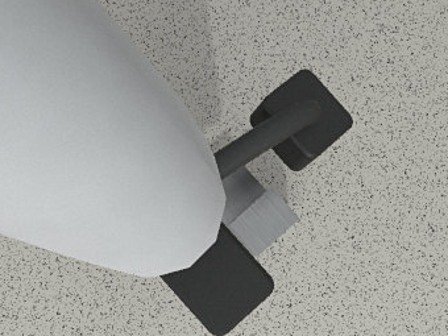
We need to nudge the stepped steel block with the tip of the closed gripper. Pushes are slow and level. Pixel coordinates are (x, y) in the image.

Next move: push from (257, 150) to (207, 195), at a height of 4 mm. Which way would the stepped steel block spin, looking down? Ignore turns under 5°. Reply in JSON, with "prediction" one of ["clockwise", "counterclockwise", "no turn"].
{"prediction": "counterclockwise"}
